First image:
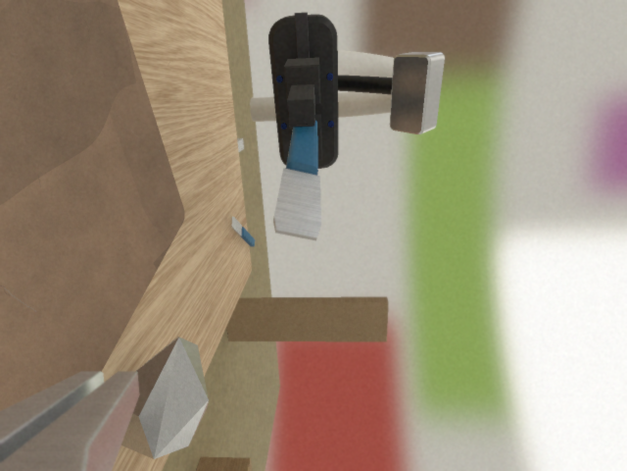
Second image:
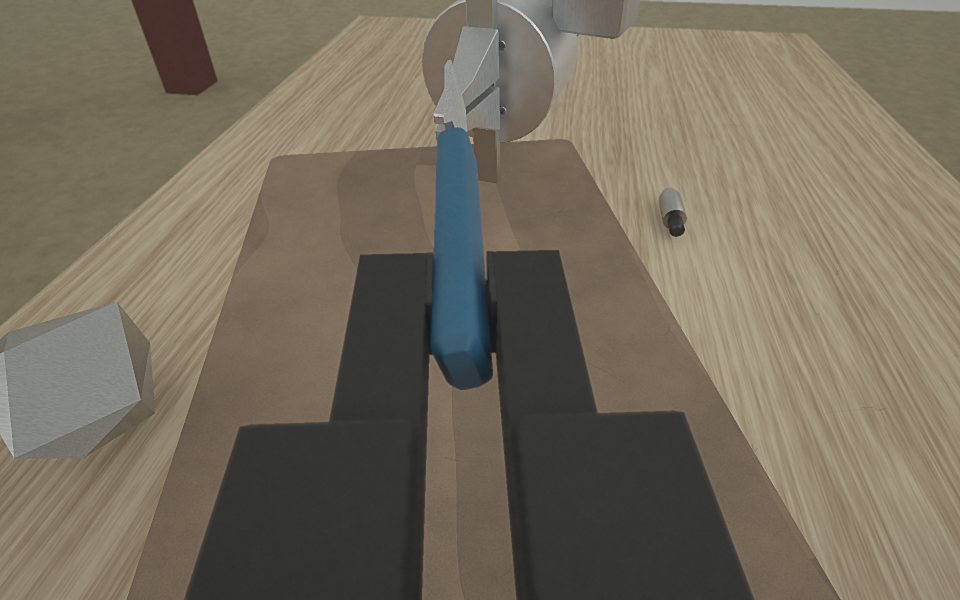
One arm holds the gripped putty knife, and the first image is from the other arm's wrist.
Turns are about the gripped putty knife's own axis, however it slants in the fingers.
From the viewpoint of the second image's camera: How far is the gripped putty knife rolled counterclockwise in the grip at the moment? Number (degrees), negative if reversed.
+16
